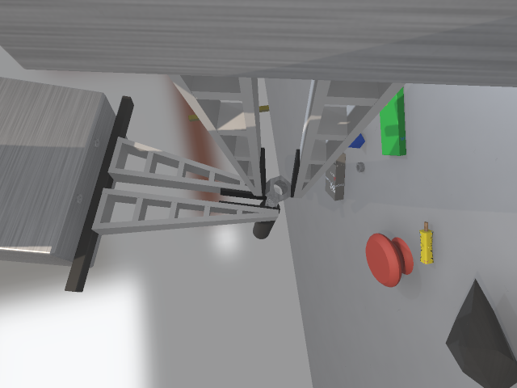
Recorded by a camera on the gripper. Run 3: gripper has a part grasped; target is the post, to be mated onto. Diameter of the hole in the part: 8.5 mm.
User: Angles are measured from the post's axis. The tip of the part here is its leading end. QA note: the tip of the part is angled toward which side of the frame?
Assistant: Left
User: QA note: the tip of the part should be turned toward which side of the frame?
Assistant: Right
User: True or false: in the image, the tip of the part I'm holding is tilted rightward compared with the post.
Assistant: False
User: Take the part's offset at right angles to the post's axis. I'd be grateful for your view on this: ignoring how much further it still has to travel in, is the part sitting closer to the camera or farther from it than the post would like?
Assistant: closer
